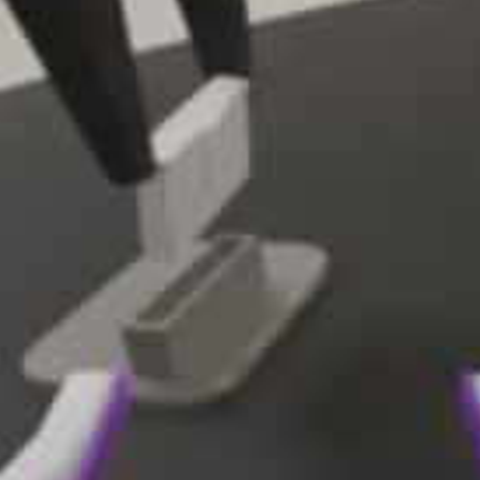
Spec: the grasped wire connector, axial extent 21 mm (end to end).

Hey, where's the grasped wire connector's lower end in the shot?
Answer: [200, 212]
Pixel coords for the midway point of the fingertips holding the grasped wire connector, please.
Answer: [191, 141]
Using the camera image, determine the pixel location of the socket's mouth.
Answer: [192, 277]
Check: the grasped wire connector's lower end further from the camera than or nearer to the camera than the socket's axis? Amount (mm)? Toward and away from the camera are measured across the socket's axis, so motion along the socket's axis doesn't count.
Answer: 0.7 mm further
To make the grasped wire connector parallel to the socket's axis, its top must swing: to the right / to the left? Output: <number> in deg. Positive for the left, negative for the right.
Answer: 8
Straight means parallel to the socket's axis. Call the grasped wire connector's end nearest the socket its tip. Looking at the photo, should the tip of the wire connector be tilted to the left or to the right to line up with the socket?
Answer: To the right.
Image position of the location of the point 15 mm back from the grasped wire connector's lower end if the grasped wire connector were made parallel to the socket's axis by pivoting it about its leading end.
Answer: [183, 140]
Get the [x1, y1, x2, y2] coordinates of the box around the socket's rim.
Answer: [129, 237, 249, 324]
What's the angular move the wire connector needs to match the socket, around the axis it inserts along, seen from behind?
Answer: 5 degrees clockwise
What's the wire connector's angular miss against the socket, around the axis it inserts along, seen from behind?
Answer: 5 degrees counterclockwise
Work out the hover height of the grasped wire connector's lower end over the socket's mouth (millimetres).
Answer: 12.9
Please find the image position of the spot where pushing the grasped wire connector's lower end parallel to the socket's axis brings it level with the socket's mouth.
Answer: [214, 270]
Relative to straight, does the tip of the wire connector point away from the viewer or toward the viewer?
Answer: away
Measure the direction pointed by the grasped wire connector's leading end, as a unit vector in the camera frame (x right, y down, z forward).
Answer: [0.03, 0.85, 0.52]
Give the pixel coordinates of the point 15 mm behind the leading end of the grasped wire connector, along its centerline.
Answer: [196, 143]
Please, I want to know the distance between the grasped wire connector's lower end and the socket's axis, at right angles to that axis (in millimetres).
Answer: 4.5
